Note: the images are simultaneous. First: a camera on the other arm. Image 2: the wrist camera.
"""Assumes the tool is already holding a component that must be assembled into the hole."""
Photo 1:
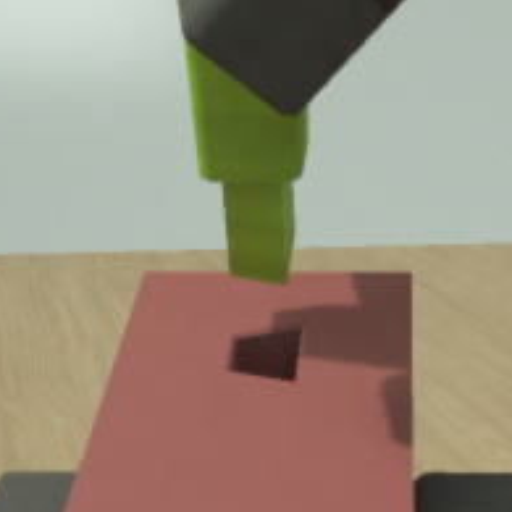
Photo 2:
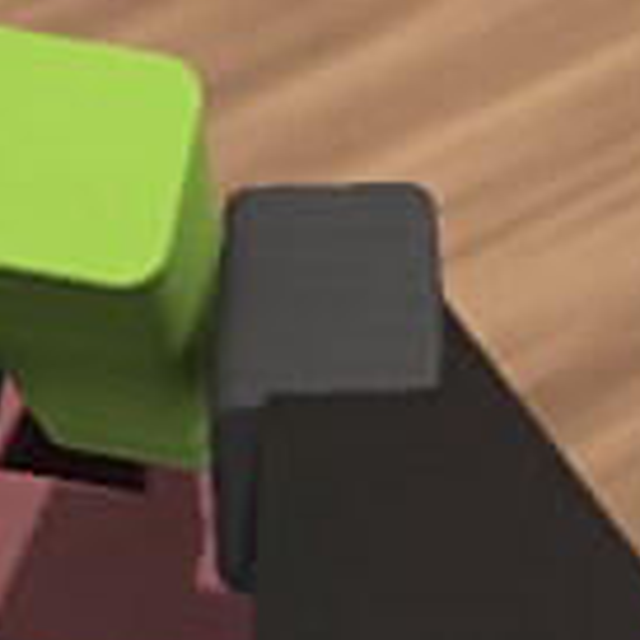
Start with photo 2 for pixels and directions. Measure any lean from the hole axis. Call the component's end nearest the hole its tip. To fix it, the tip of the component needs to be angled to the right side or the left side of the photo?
It needs to be angled to the left side.

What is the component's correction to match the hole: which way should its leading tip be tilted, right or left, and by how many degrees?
Left, 5 degrees

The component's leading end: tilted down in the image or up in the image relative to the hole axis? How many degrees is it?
Down, 1°

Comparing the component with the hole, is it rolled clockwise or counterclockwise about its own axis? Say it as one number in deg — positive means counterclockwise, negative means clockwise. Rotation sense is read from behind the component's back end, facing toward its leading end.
-2

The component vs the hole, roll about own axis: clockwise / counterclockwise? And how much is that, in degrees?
Clockwise, 2°
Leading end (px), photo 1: [262, 260]
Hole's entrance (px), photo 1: [265, 351]
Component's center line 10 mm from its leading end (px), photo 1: [254, 137]
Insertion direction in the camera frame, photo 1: [0.00, 0.85, 0.52]
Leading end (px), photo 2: [155, 419]
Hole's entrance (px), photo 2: [78, 433]
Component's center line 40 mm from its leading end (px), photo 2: [60, 176]
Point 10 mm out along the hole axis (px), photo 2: [74, 394]
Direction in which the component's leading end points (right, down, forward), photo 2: [-0.01, 0.35, 0.94]
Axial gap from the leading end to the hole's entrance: 5.5 mm
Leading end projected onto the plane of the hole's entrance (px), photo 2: [154, 440]
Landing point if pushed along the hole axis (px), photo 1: [266, 326]
